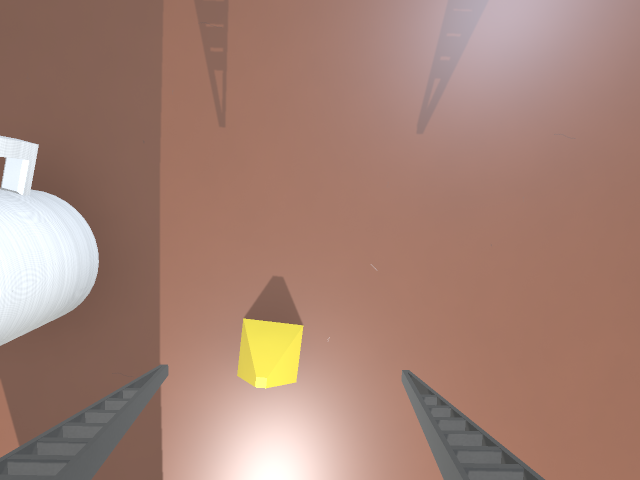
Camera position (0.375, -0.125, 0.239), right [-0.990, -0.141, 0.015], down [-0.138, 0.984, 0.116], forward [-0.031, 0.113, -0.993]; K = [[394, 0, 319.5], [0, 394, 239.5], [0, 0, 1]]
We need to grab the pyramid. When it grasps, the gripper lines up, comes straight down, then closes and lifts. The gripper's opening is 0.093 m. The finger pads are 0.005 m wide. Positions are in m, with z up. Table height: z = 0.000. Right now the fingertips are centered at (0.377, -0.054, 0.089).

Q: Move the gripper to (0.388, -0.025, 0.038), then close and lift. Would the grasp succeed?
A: Yes.
